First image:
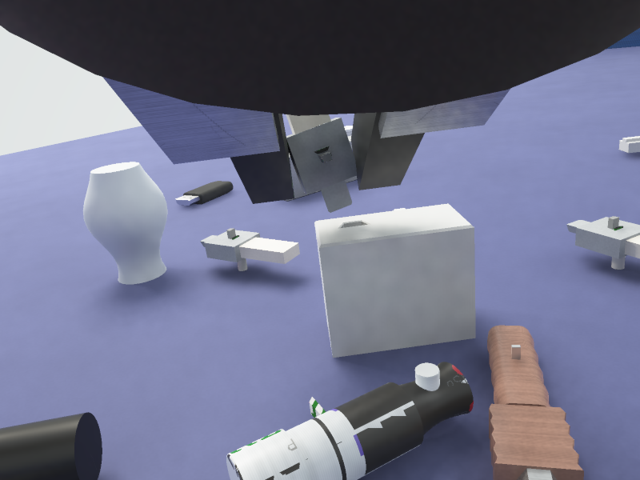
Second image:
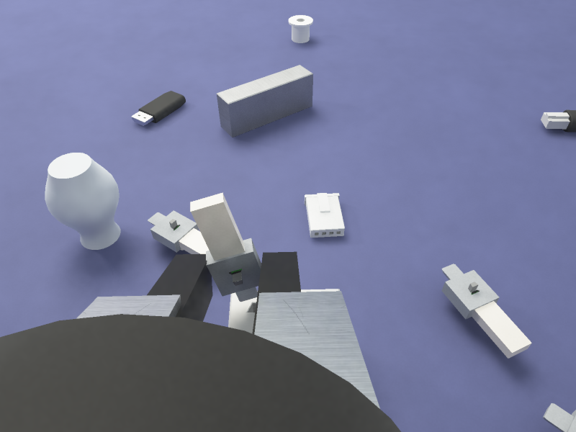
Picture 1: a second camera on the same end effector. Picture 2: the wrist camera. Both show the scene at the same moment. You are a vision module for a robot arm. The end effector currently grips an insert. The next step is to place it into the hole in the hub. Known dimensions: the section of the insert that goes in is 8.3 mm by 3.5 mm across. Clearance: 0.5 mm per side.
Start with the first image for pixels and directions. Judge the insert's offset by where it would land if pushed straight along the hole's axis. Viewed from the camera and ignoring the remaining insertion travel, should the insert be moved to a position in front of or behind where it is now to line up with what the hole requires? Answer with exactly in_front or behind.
in_front
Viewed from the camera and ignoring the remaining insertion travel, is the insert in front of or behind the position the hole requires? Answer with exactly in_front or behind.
behind
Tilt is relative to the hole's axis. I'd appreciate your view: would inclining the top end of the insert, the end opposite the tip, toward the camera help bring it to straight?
Yes
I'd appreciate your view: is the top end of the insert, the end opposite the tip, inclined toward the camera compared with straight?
No
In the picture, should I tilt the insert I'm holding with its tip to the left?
Yes
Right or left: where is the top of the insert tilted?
left
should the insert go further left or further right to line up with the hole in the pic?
further right
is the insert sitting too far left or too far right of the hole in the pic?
too far left
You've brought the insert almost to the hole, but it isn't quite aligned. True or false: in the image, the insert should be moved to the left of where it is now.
False
